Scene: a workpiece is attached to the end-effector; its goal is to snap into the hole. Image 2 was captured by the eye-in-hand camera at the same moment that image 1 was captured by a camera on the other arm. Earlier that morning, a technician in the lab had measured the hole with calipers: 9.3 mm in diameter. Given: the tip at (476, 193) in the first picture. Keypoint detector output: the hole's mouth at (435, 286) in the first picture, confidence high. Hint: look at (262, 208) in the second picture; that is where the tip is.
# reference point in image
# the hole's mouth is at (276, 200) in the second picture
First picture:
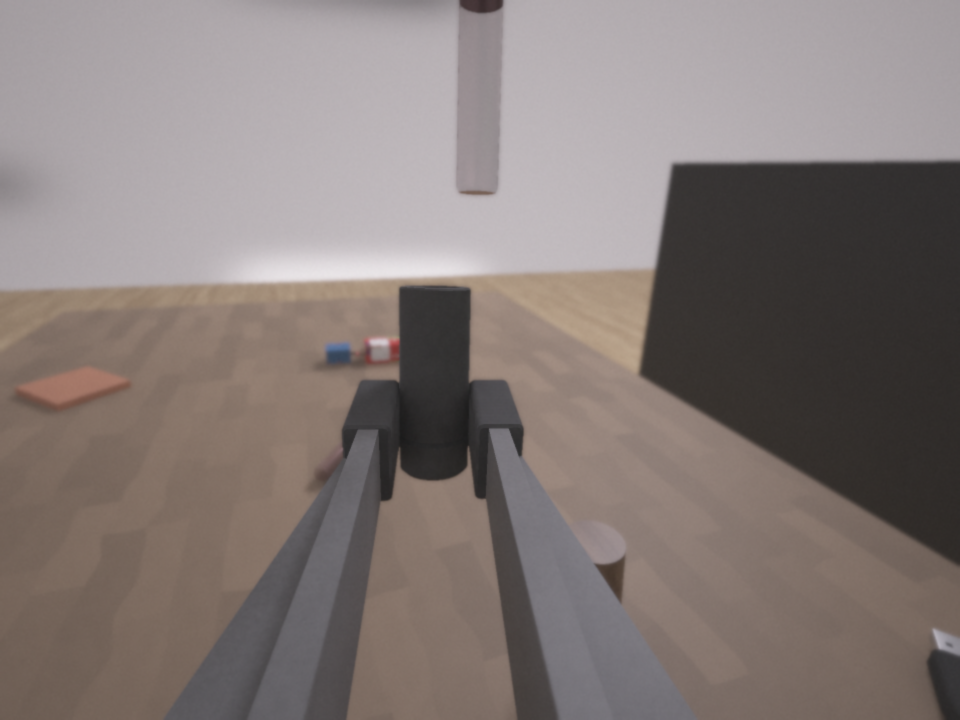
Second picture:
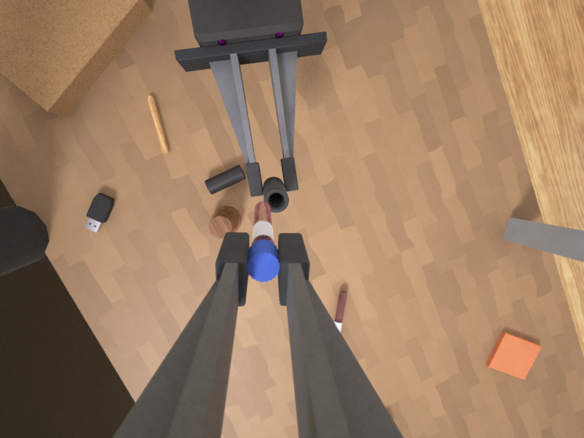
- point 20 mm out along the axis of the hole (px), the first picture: (435, 186)
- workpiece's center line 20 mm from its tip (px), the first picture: (479, 84)
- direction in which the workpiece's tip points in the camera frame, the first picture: [-0.03, 0.98, 0.19]
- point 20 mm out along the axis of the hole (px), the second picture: (278, 210)
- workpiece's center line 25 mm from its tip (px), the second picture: (262, 223)
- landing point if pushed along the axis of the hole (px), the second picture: (262, 199)
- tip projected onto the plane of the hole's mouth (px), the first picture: (474, 287)
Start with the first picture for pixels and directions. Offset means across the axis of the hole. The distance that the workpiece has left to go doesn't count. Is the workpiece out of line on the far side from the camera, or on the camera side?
On the camera side, 1.6 mm.
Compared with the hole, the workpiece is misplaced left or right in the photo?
Right
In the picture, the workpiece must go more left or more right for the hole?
More left
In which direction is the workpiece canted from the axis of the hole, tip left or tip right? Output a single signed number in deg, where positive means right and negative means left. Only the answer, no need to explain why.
-0.1
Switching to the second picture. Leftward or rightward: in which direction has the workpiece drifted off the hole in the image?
Leftward
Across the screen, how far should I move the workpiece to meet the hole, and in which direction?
8.4 mm to the right
